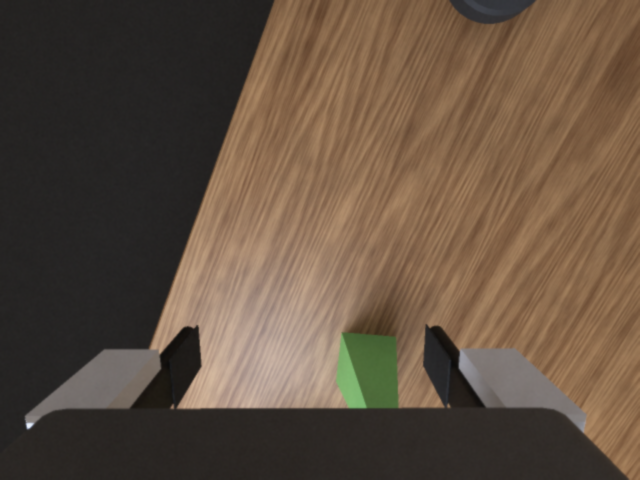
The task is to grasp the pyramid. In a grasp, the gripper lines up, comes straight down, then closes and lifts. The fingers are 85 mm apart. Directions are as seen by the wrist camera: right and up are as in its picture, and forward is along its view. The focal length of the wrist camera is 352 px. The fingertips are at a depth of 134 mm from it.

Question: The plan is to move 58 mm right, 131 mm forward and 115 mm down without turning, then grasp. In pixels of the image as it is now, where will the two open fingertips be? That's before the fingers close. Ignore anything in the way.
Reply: [336, 446] and [449, 446]

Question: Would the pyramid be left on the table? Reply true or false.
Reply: false
